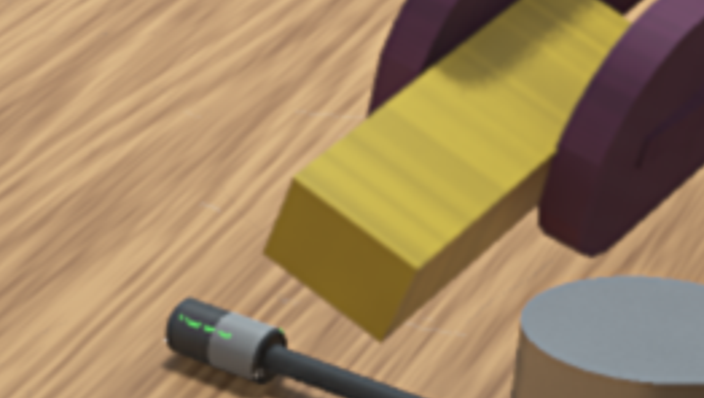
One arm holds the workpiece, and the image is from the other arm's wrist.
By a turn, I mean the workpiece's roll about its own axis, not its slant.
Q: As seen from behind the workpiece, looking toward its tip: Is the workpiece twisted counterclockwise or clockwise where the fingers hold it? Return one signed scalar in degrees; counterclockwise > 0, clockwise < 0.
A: 9
